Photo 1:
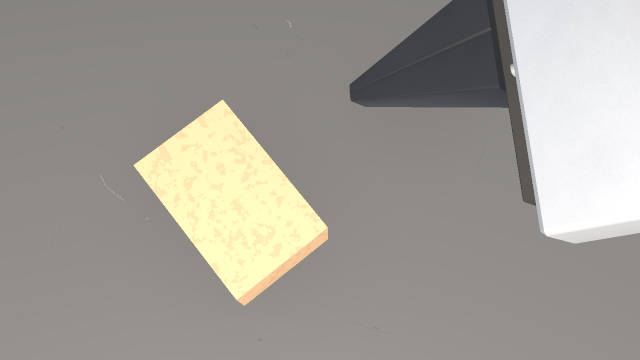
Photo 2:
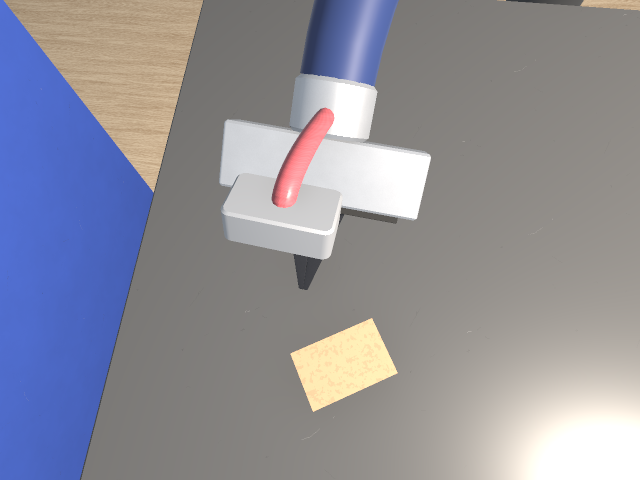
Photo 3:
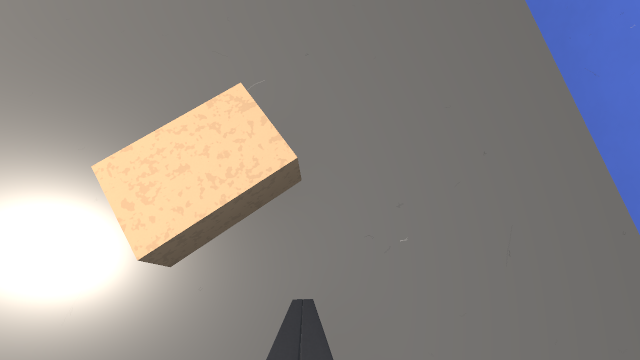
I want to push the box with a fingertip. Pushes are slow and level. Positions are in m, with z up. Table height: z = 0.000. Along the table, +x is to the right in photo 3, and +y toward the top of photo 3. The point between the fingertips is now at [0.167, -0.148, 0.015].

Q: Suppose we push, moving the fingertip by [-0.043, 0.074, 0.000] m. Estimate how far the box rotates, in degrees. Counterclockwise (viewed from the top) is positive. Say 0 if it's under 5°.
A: 36

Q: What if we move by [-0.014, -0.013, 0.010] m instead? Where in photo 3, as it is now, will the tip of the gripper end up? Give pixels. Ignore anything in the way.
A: [261, 346]

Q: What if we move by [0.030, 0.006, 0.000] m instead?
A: [377, 289]
